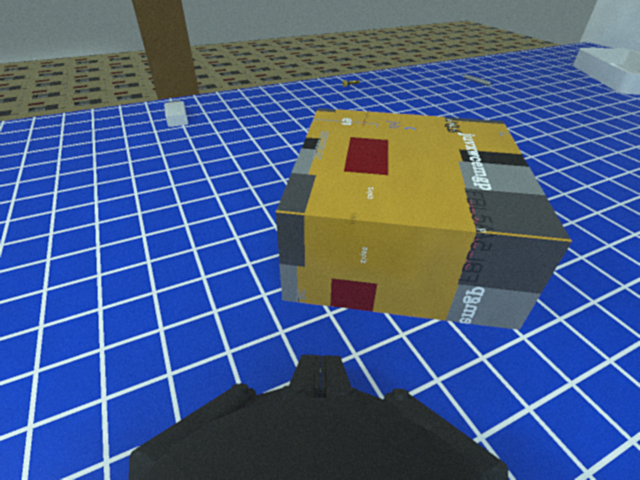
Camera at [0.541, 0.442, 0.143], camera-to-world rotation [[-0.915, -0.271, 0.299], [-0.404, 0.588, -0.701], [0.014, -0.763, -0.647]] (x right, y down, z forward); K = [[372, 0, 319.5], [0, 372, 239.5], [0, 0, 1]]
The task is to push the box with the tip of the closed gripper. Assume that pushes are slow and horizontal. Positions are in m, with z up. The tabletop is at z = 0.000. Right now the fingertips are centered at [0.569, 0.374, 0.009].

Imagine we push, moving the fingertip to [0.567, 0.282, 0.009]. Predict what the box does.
It slides along with almost no turn.

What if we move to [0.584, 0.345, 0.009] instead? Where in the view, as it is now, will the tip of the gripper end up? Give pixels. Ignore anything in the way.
[315, 313]
